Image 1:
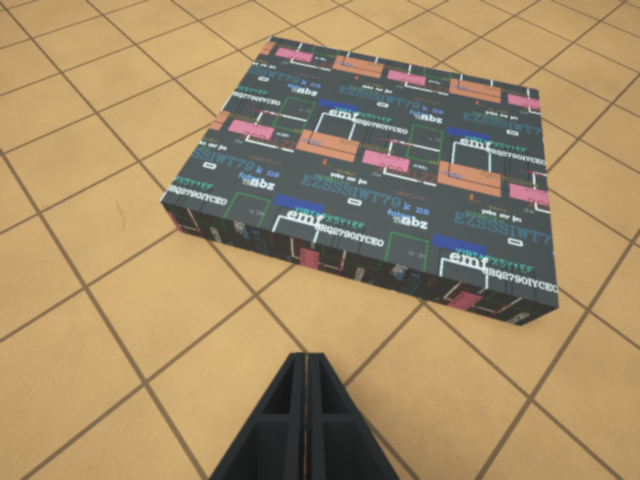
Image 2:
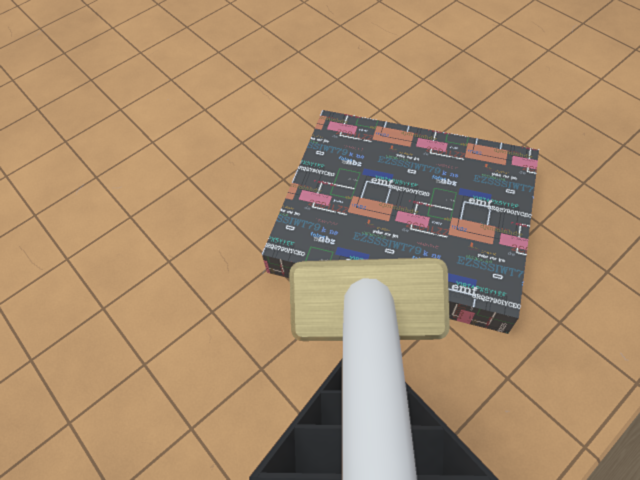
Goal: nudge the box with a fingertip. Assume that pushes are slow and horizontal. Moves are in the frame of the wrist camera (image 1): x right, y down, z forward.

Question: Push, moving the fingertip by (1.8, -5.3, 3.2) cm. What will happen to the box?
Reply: It slides along with almost no turn.

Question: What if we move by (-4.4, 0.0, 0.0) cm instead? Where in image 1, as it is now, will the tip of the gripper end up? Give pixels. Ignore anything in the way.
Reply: (162, 373)

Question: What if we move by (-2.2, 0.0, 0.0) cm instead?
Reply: (235, 373)
